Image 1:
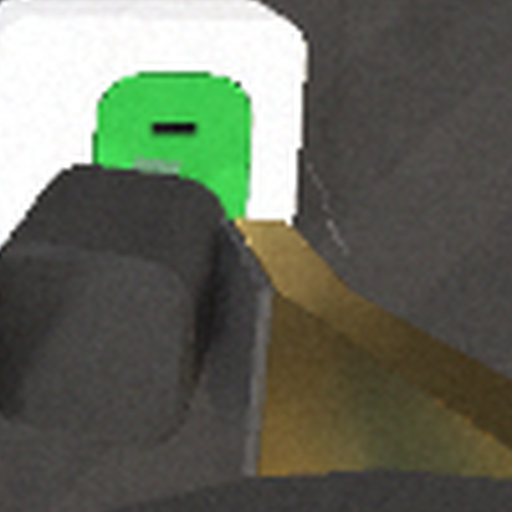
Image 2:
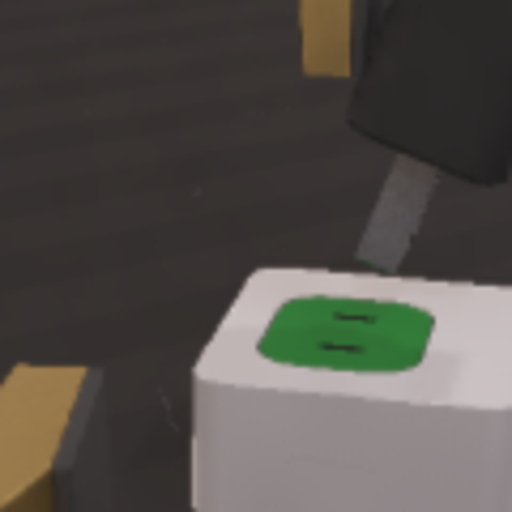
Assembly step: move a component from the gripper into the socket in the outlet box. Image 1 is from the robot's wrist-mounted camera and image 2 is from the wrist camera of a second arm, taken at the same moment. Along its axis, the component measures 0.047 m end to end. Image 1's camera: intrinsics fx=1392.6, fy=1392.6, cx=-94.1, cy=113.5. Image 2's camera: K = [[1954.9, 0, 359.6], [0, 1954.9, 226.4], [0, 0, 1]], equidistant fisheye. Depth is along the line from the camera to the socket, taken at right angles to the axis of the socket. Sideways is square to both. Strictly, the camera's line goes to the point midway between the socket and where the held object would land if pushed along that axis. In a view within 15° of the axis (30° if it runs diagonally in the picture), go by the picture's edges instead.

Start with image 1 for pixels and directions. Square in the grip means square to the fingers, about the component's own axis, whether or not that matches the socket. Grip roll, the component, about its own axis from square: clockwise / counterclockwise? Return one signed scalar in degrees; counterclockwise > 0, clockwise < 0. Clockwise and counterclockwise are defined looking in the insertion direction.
0
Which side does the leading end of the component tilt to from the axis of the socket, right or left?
right
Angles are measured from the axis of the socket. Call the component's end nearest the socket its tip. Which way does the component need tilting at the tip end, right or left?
Left
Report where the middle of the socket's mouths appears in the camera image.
(171, 169)
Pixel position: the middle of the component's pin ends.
(155, 204)
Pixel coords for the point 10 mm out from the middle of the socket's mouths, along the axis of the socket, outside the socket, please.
(183, 188)
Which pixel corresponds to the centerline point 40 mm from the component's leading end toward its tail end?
(94, 323)
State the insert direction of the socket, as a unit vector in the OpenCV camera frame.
[0.02, -0.24, 0.97]
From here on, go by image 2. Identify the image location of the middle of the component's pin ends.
(381, 255)
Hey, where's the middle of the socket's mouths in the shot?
(348, 332)
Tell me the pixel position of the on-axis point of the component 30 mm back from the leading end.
(459, 69)
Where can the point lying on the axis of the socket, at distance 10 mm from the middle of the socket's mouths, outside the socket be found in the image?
(350, 269)
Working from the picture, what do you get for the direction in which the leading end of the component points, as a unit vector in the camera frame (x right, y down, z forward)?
[-0.37, 0.89, 0.26]
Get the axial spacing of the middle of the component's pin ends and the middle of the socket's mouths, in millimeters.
12 mm
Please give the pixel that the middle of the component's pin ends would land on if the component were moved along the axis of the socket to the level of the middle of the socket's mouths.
(377, 330)
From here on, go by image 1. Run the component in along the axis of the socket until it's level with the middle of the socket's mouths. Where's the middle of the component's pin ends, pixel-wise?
(143, 180)
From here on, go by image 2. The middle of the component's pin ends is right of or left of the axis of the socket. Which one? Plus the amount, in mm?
right, 4 mm
